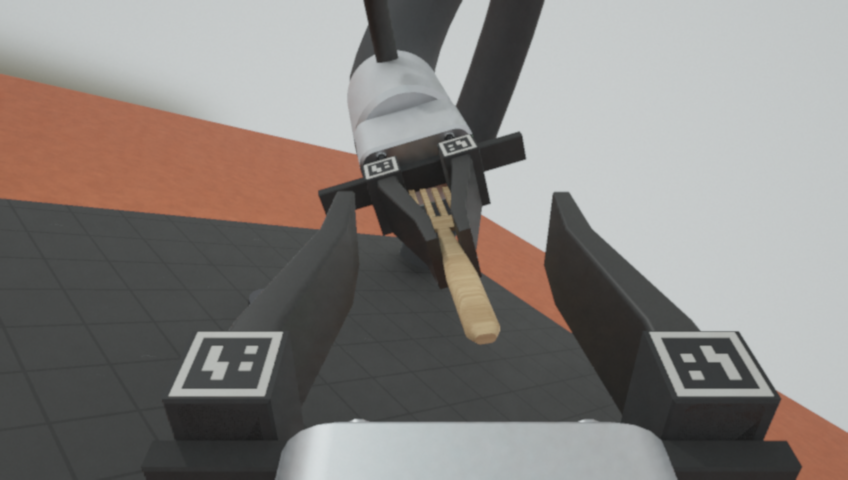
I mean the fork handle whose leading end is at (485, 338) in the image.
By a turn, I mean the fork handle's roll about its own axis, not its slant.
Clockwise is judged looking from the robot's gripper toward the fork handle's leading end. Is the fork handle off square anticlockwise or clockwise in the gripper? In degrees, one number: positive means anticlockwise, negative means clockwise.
12

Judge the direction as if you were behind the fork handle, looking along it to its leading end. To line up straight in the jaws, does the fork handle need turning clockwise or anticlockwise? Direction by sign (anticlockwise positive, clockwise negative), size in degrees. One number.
-12

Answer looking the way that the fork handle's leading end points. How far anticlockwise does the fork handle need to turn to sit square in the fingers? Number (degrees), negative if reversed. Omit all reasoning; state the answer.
-12

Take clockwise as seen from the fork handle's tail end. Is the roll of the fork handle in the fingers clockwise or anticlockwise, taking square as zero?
anticlockwise
